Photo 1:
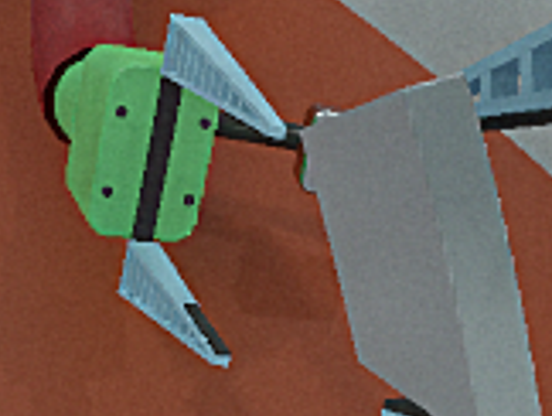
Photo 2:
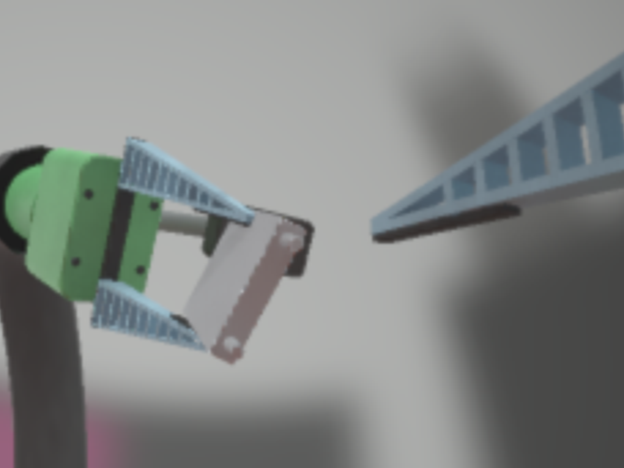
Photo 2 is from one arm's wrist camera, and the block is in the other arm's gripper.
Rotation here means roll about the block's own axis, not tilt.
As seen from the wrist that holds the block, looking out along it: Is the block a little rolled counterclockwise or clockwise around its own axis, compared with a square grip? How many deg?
Counterclockwise, 16°
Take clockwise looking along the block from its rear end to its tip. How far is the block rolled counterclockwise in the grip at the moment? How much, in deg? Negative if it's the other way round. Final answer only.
16
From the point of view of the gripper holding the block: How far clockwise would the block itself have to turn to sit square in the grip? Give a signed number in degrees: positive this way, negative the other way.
16
